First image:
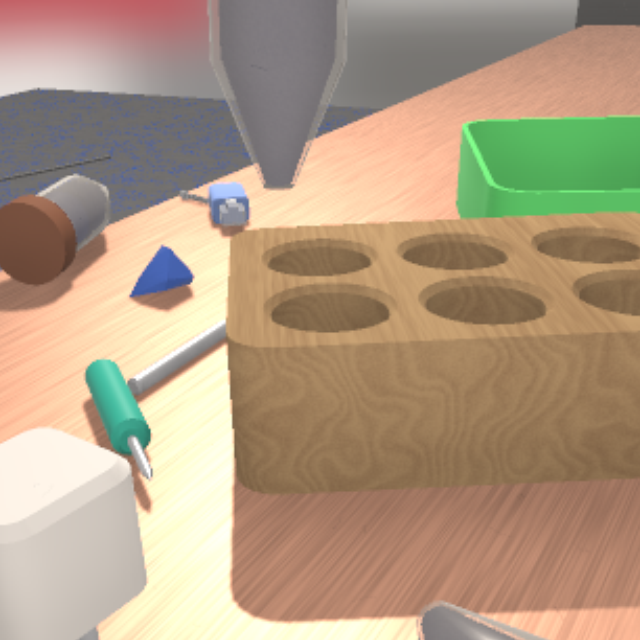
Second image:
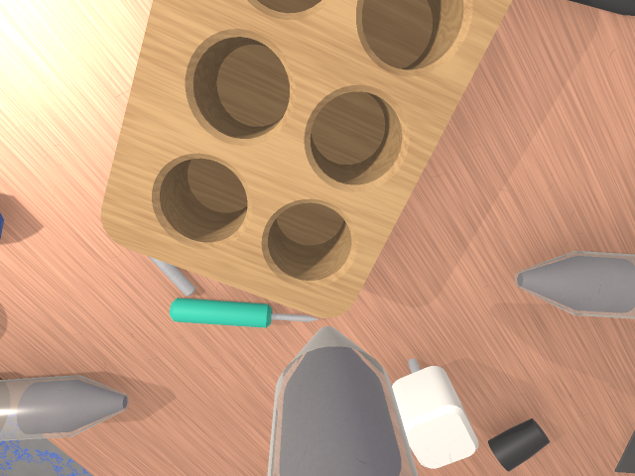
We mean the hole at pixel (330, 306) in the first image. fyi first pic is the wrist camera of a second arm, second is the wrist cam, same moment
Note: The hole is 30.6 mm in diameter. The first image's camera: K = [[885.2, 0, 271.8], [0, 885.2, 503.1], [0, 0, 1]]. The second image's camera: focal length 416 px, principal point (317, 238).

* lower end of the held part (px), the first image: (278, 186)
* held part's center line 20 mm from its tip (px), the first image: (278, 89)
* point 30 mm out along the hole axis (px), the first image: (329, 185)
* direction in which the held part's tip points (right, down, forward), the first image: [0.01, 0.83, 0.56]
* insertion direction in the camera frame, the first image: [0.04, 0.83, 0.55]
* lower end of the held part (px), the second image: (327, 336)
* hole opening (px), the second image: (309, 245)
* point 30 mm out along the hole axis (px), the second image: (308, 284)
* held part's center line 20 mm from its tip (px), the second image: (331, 380)
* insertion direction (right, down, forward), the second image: [-0.01, -0.37, 0.93]
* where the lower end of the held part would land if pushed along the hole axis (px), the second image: (324, 284)
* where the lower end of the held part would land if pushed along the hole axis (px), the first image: (283, 325)
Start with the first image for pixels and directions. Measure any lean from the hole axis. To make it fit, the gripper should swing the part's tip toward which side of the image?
Right
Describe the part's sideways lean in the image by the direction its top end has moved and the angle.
Right, 2°
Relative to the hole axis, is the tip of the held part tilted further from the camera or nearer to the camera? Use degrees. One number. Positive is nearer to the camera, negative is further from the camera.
-1
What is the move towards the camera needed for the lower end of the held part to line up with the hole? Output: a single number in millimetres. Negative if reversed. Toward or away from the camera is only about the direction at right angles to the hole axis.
-11.9
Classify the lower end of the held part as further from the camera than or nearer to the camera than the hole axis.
nearer
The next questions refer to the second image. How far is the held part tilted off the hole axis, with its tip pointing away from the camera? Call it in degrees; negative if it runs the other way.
1
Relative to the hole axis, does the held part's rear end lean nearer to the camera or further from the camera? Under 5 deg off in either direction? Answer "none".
none
